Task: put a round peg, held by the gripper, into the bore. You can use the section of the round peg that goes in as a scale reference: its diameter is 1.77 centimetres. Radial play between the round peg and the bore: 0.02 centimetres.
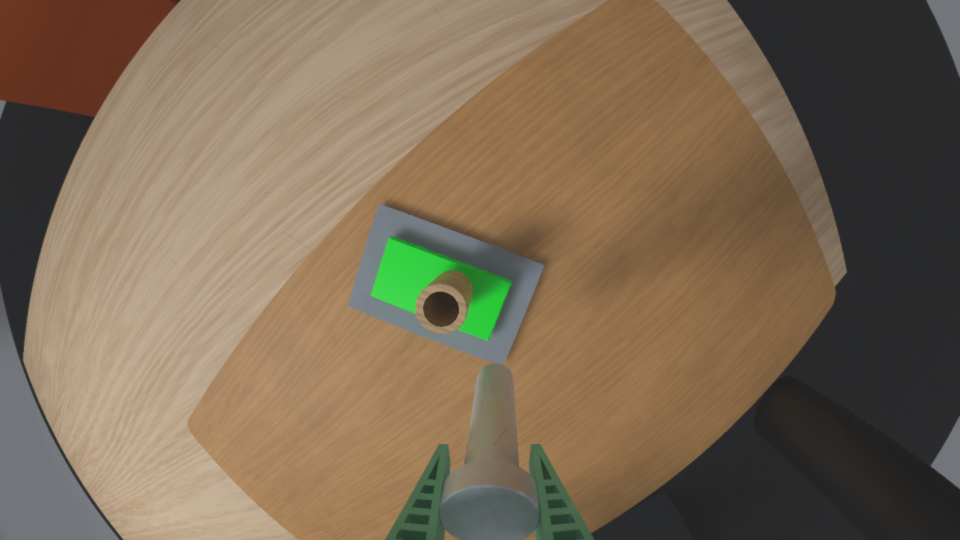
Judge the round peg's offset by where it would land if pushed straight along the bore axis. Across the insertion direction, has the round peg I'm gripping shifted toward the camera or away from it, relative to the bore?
It has shifted away from the camera.

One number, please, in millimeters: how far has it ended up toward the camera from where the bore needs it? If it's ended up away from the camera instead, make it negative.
-26.3 mm

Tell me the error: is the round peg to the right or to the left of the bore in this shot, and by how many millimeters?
To the right, 33.4 millimeters
